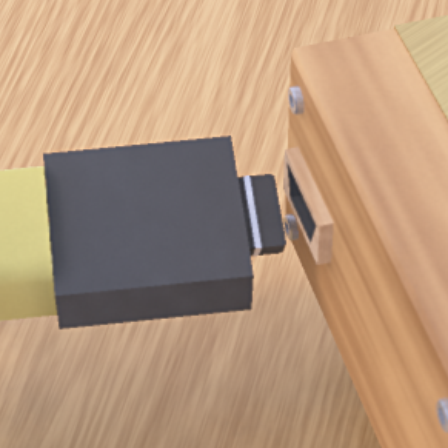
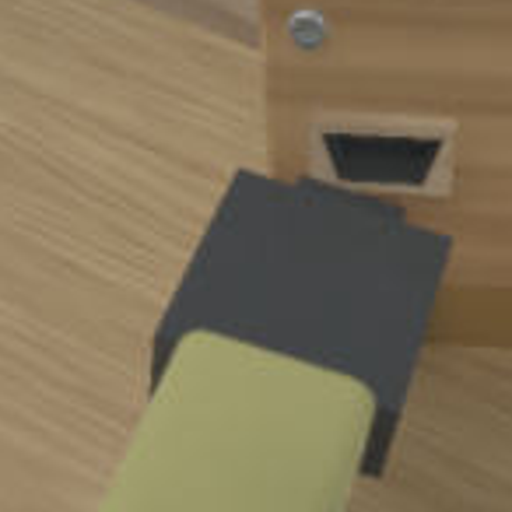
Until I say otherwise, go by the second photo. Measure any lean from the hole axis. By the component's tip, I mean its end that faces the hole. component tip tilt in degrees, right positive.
9
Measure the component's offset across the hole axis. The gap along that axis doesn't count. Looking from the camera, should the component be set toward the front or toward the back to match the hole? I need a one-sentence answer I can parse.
It should be set toward the front.
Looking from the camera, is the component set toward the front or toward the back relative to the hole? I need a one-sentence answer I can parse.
It is set toward the back.
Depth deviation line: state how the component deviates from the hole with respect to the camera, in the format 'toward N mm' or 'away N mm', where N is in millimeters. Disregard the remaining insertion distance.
away 6 mm
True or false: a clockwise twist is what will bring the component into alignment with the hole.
False
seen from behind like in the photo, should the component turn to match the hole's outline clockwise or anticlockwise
anticlockwise
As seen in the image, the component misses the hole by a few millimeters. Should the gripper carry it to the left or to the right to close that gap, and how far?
To the right, 3 mm
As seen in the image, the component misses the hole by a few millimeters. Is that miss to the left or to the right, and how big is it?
To the left, 3 mm
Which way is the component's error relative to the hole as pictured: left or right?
Left
